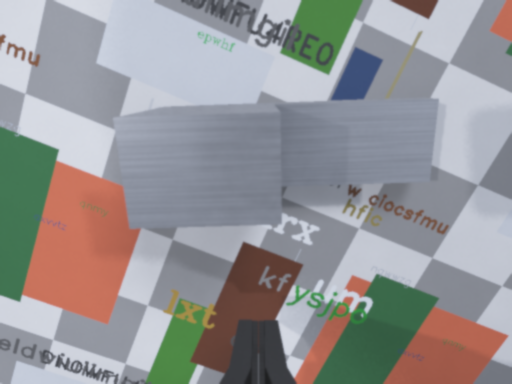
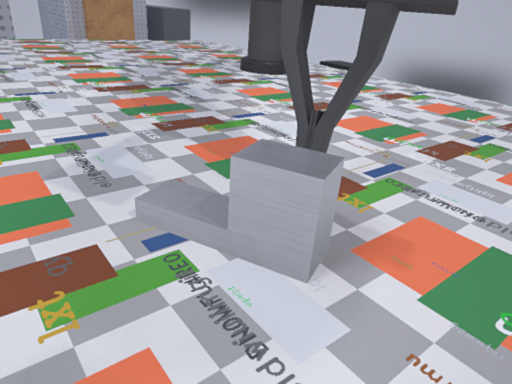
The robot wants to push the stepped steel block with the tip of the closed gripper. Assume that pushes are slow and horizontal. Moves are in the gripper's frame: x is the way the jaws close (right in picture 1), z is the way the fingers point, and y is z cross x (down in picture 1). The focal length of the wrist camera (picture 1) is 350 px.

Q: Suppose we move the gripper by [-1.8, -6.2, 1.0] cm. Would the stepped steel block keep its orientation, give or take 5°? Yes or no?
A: No
